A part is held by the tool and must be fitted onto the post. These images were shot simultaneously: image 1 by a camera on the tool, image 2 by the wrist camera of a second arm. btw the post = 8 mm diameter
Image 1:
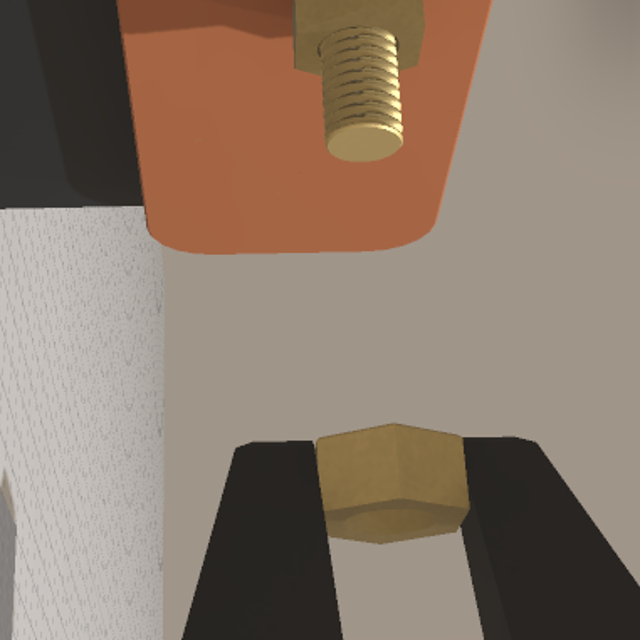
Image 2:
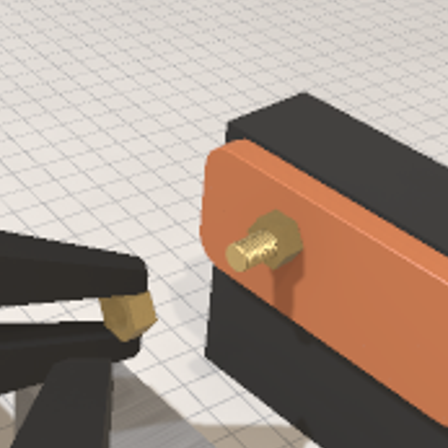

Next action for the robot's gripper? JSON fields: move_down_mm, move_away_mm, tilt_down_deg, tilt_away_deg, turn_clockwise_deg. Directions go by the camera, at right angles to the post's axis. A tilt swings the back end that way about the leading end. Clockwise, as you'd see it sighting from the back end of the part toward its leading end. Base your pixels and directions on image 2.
{"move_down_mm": 0.5, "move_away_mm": -0.5, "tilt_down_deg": 1, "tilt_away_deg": 0, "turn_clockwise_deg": 0}
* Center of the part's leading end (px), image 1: (384, 448)
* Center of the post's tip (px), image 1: (364, 144)
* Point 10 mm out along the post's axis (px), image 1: (369, 235)
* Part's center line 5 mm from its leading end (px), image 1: (388, 502)
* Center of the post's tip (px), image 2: (235, 258)
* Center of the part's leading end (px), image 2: (138, 303)
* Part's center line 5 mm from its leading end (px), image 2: (122, 310)
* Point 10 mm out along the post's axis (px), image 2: (206, 272)
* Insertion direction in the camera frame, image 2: [0.74, -0.32, 0.59]
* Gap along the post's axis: 31.6 mm
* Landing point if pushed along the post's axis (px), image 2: (233, 257)
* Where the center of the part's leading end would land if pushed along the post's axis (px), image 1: (364, 141)

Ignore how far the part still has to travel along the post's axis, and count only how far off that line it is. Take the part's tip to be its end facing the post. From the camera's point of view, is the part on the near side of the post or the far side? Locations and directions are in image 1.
The near side.

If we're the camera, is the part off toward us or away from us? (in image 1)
toward us
